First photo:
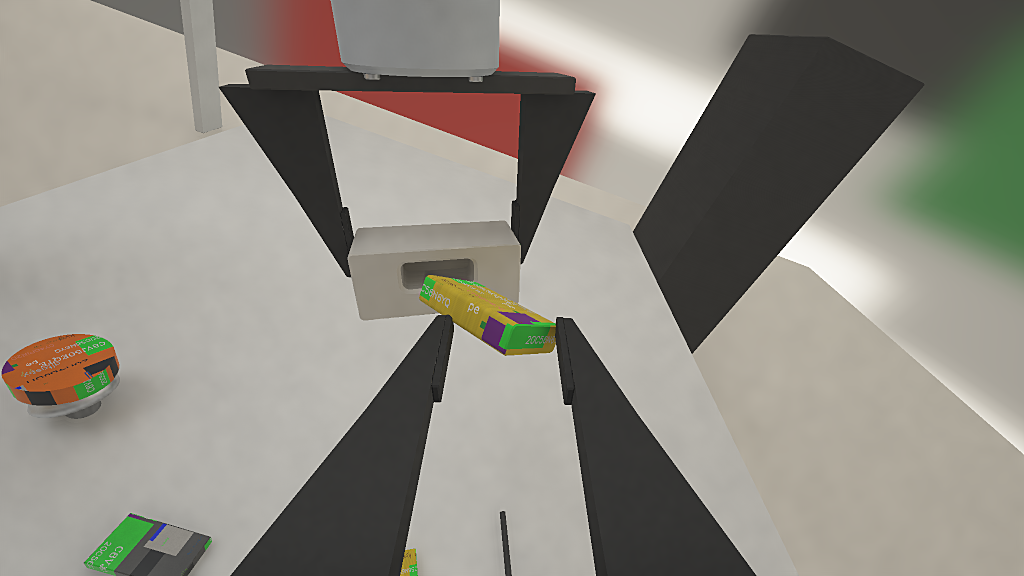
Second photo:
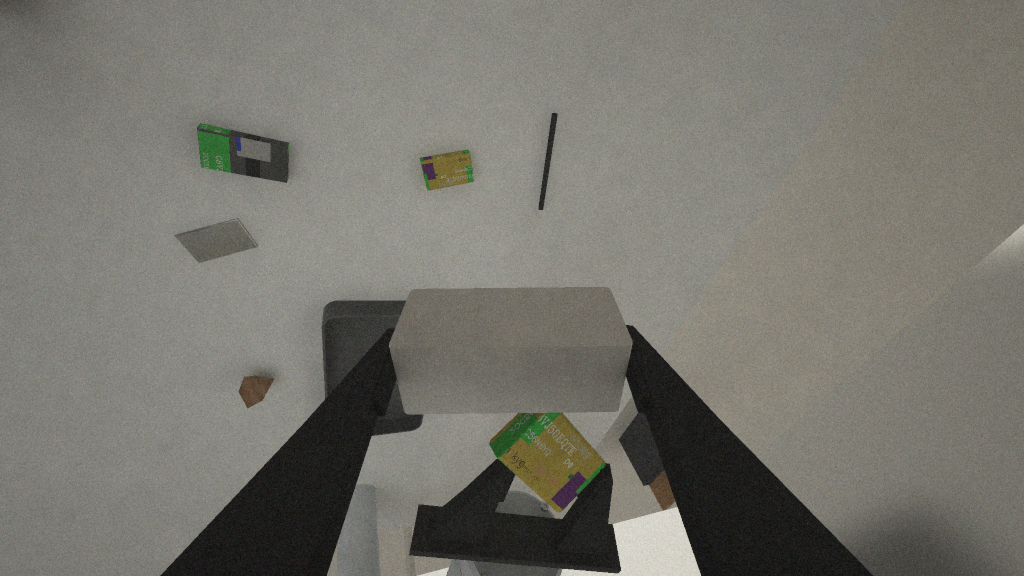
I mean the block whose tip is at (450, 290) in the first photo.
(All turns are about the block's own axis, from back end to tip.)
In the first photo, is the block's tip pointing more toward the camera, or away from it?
Away

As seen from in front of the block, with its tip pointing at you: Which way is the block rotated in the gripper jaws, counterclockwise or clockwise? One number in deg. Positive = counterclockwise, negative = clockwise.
27

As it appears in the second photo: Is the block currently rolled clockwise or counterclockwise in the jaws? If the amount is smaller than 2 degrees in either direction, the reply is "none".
Counterclockwise

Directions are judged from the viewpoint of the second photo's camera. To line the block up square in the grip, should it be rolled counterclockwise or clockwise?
Clockwise
